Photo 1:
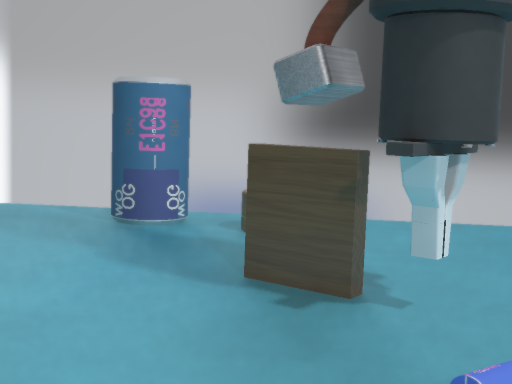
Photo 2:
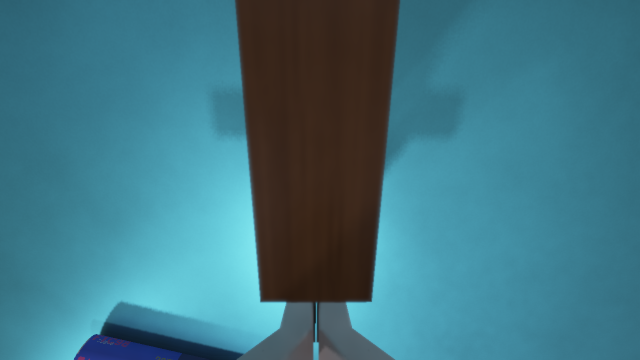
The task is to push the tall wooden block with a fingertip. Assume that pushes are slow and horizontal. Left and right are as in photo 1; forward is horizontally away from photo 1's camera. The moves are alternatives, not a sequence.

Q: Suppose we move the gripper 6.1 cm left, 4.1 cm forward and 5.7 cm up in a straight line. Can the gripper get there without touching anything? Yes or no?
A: No

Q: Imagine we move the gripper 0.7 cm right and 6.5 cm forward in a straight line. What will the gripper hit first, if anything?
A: Nothing
